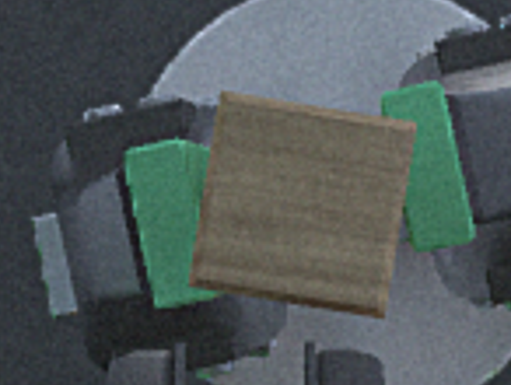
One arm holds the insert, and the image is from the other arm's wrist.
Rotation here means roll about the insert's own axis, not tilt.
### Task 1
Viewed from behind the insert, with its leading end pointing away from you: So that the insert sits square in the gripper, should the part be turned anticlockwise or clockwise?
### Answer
Clockwise
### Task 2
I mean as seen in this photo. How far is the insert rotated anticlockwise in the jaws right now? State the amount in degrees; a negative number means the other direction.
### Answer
-22
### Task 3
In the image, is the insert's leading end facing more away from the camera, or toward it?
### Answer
Toward
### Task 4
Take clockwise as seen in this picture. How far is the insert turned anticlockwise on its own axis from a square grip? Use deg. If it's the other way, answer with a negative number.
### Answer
-22
